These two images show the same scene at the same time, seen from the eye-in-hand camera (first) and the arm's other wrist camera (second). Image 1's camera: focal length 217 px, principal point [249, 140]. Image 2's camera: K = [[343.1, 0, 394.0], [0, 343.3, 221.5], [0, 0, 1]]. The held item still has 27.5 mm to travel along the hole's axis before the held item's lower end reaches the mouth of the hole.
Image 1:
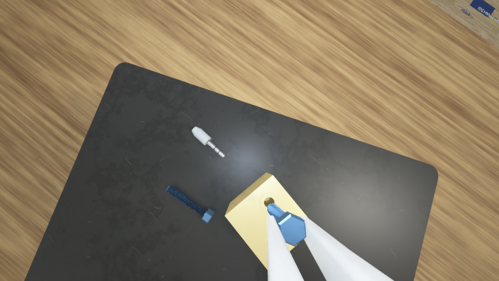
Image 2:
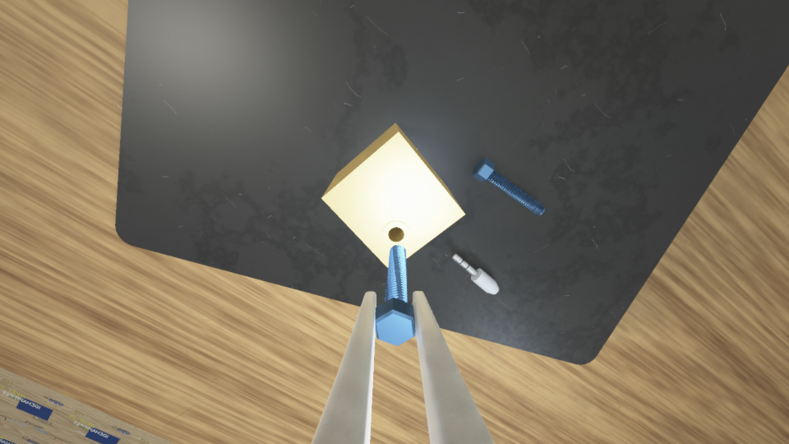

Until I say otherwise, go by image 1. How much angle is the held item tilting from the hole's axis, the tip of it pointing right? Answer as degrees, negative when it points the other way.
-3

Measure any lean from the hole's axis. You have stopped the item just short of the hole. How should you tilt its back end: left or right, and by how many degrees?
Left, 3°

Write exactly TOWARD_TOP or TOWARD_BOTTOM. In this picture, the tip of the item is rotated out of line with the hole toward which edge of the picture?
TOWARD_BOTTOM

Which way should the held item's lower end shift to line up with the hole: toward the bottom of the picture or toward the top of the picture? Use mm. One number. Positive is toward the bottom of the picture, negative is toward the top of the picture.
-1

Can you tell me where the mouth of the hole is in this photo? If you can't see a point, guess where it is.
[269, 202]

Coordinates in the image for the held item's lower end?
[272, 208]

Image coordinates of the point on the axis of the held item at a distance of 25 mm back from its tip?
[278, 214]

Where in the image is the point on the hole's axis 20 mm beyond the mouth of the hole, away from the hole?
[271, 206]

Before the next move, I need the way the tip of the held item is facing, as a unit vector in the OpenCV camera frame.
[-0.07, 0.13, 0.99]

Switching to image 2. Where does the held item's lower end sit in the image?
[397, 251]

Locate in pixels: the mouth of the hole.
[396, 234]

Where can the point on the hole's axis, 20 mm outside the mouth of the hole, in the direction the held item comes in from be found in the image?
[397, 247]

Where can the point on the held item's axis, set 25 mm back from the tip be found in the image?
[397, 274]

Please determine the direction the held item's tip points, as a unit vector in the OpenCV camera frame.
[0.03, -0.37, 0.93]

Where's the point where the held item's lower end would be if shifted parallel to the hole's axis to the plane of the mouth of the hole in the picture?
[396, 233]

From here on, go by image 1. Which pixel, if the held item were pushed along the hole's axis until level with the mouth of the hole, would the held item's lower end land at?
[269, 203]
